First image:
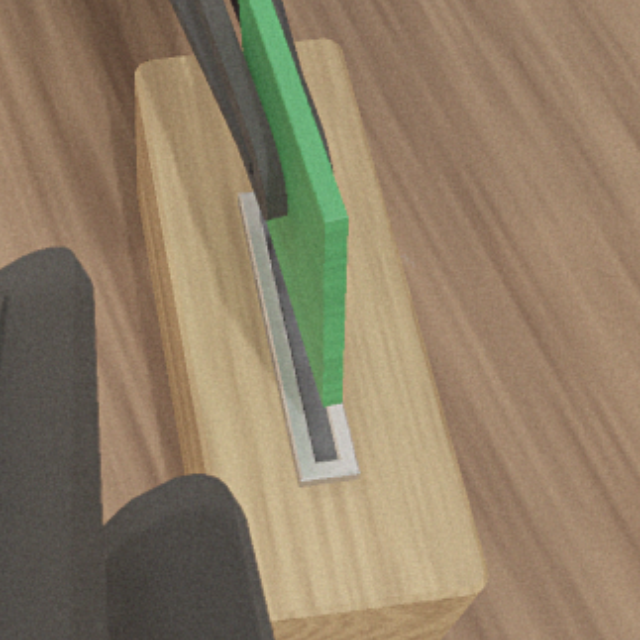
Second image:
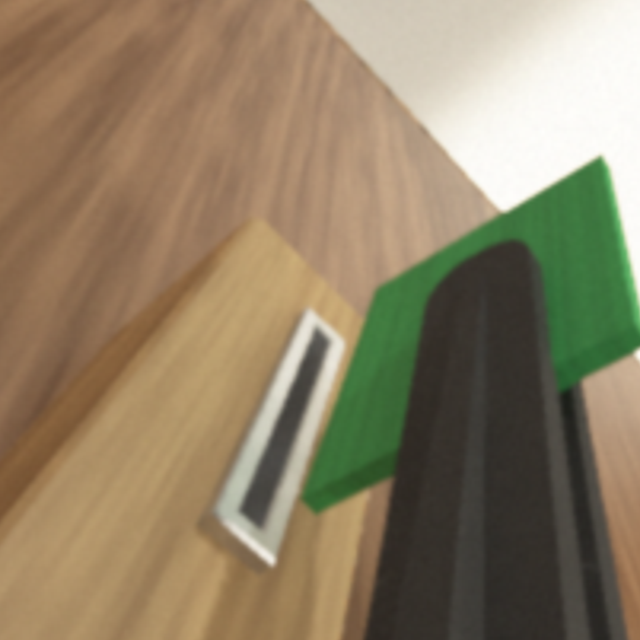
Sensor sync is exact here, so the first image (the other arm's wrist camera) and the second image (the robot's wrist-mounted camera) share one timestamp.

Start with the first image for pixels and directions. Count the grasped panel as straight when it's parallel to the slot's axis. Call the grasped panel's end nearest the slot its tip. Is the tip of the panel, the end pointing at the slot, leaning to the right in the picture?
Yes
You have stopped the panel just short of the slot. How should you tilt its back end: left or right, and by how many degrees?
Right, 8°
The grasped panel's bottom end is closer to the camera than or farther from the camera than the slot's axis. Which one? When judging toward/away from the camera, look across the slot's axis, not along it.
Farther
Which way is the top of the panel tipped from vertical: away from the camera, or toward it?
away
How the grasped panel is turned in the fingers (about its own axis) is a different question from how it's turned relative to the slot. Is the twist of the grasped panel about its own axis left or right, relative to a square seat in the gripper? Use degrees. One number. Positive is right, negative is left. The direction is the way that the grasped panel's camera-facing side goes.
-2
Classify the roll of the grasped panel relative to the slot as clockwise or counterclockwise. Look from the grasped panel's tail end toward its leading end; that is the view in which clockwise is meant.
Counterclockwise
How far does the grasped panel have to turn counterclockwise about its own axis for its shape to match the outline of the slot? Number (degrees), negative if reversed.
-2
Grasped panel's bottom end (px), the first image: (293, 279)
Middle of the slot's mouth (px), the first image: (296, 323)
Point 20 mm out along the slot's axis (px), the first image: (309, 261)
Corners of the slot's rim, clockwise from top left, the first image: (258, 203), (278, 200), (338, 458), (315, 461)
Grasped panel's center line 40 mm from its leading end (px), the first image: (288, 104)
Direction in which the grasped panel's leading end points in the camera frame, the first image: [0.16, 0.52, 0.84]
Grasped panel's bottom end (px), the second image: (350, 381)
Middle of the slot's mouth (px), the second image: (295, 408)
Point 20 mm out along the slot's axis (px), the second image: (394, 330)
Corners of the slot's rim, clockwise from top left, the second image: (317, 324), (332, 339), (263, 530), (240, 511)
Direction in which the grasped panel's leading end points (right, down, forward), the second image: [-0.83, 0.47, 0.30]
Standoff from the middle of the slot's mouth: 10.7 mm
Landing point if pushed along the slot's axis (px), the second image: (297, 422)
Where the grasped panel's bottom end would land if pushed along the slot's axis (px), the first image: (286, 311)
